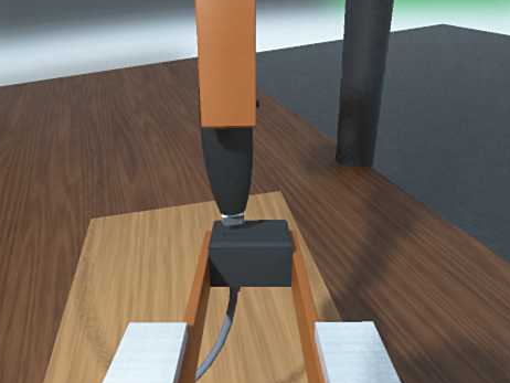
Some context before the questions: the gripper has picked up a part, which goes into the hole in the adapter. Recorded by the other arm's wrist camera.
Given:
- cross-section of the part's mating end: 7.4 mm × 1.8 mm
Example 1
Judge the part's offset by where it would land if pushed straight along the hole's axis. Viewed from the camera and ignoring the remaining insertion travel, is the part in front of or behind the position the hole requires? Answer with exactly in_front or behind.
behind
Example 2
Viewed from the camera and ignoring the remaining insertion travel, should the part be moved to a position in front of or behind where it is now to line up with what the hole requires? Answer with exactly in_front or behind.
in_front
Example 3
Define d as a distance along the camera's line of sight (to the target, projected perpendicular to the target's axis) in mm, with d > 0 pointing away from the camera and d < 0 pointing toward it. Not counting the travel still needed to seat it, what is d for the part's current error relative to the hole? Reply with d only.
1.7
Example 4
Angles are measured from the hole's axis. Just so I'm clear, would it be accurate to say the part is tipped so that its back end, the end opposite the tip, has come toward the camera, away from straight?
Yes
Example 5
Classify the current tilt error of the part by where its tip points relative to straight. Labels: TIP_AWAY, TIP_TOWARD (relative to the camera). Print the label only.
TIP_AWAY
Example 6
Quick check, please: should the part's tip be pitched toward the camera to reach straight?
Yes
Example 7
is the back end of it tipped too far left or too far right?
left
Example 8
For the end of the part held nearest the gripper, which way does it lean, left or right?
left
